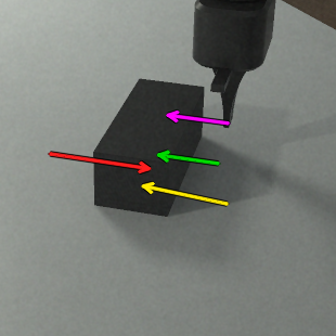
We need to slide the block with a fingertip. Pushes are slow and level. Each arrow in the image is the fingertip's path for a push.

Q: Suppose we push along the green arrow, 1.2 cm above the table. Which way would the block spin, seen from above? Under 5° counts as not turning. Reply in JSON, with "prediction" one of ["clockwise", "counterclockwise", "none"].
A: {"prediction": "none"}
